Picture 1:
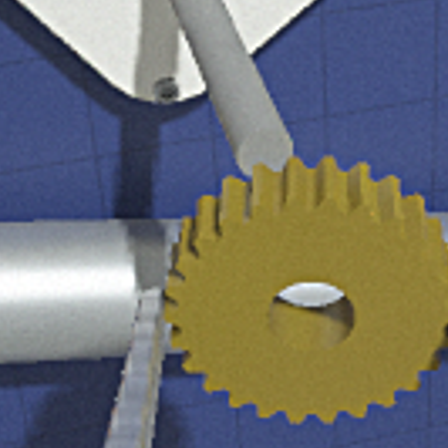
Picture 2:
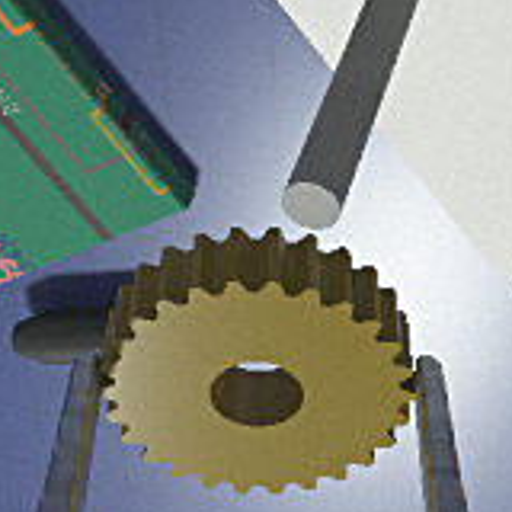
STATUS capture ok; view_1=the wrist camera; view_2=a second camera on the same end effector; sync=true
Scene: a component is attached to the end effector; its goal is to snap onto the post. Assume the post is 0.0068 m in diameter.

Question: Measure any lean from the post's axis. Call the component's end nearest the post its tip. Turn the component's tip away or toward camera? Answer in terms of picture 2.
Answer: toward
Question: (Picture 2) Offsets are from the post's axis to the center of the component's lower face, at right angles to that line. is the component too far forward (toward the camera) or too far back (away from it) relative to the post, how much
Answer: too far forward, 1.3 mm
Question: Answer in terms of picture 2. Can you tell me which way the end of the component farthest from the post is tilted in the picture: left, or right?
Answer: Right
